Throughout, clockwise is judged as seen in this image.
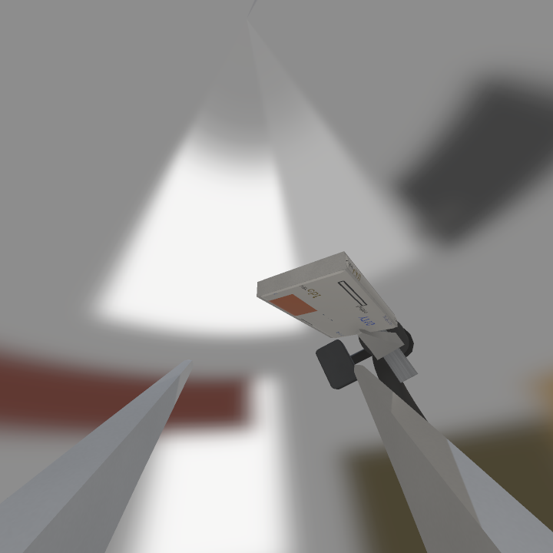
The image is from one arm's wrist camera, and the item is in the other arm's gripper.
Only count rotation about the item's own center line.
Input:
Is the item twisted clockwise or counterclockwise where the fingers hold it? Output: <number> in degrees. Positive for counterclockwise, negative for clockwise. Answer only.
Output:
-22
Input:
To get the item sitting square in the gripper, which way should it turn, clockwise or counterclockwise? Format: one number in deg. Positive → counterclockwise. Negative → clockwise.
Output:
22
